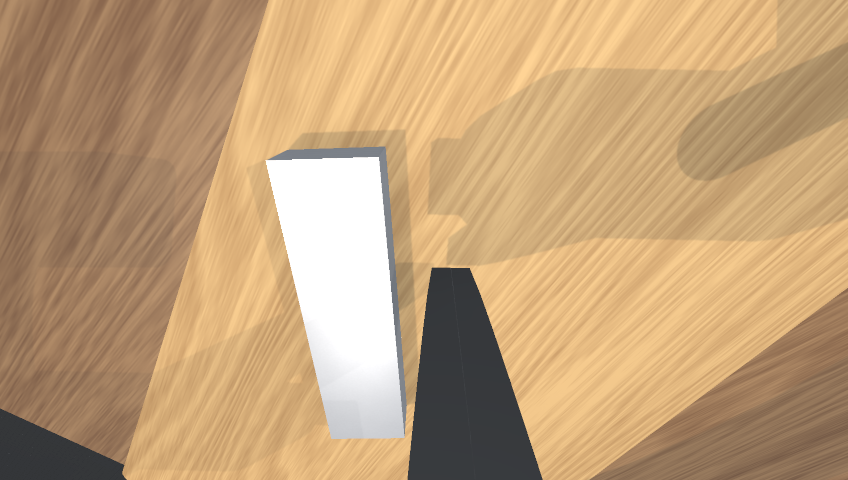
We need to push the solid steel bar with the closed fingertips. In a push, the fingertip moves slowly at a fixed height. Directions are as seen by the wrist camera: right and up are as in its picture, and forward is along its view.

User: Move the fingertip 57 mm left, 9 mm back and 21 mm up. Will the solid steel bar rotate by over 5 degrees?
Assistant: Yes.
